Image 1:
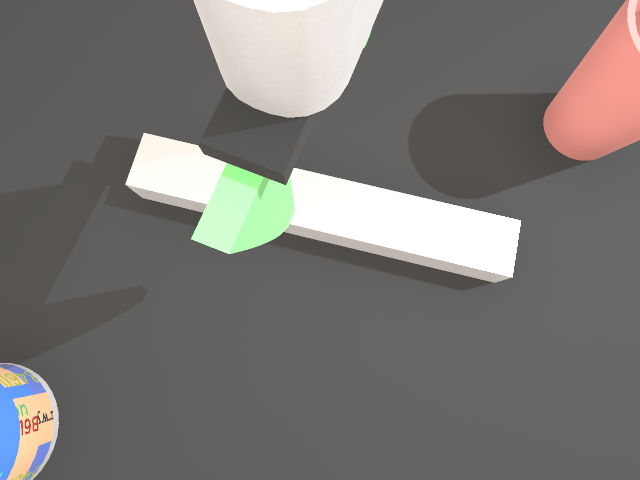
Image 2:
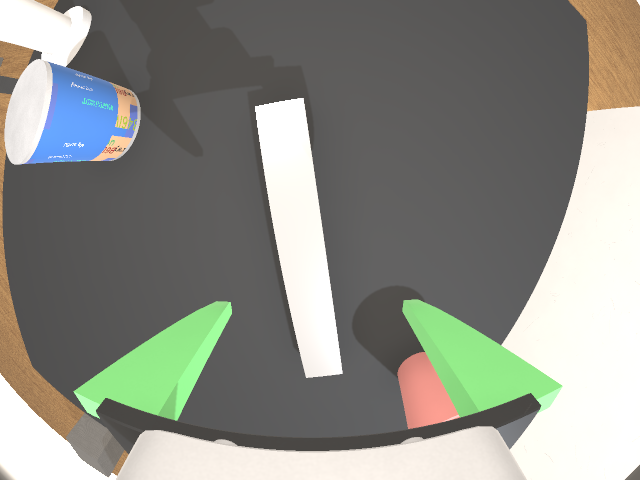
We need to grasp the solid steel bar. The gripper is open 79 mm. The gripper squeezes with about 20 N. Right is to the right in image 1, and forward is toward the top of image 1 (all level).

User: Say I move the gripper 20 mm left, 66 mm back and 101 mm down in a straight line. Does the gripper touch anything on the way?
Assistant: Yes
